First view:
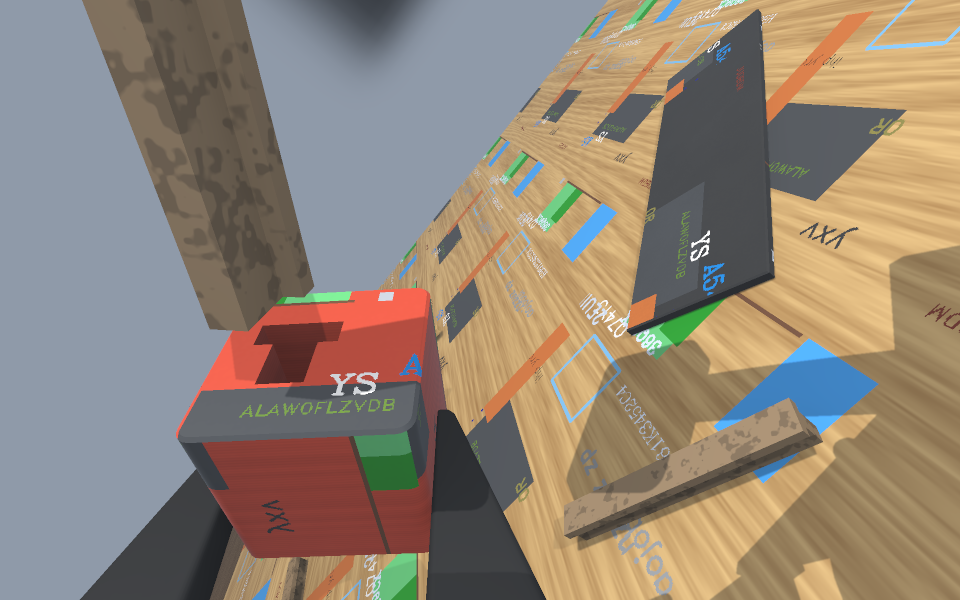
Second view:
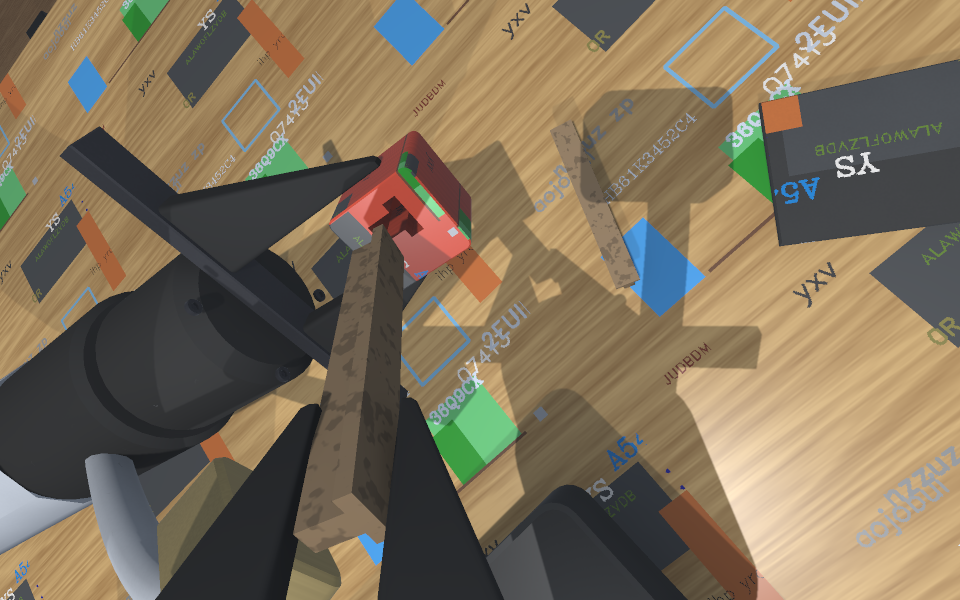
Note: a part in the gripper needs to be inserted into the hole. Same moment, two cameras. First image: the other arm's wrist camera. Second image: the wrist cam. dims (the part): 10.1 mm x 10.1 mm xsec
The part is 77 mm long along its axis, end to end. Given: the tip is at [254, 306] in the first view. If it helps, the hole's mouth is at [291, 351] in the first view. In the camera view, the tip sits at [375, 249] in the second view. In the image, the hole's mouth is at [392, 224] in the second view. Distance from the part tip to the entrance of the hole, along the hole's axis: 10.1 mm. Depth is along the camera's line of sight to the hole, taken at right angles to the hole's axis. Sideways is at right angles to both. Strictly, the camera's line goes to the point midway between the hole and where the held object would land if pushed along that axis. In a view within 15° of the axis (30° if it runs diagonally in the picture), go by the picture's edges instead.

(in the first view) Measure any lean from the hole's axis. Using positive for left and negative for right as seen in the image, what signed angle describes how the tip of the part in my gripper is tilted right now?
3°
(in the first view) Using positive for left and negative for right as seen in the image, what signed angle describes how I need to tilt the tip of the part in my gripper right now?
-3°
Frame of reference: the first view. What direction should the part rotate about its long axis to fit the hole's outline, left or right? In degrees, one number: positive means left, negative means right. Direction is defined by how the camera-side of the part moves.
-11
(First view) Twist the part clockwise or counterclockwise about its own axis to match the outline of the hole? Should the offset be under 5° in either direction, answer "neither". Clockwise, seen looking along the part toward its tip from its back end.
counterclockwise
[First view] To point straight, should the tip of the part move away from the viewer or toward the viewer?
away
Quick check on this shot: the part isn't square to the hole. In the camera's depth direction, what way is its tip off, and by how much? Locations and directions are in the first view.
Toward the camera, 6°
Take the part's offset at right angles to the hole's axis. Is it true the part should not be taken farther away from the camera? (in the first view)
No
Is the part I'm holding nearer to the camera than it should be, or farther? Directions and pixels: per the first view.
It's nearer than it should be.
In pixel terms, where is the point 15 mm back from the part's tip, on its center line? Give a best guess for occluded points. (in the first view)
[212, 178]
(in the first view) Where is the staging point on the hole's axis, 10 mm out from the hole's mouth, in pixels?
[269, 290]
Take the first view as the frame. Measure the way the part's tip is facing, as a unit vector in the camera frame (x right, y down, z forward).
[0.07, 0.86, 0.51]
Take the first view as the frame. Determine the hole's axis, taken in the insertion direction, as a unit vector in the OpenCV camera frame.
[0.07, 0.79, 0.61]
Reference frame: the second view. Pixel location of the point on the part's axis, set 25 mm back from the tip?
[368, 305]
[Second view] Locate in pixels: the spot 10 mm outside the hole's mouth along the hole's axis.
[387, 244]
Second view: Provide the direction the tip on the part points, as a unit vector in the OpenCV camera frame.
[-0.10, -0.54, 0.84]
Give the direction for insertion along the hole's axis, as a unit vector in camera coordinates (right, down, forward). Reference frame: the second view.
[0.00, -0.60, 0.80]
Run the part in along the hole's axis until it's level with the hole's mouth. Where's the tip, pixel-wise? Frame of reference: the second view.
[381, 229]
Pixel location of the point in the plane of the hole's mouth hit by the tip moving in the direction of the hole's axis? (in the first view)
[279, 369]
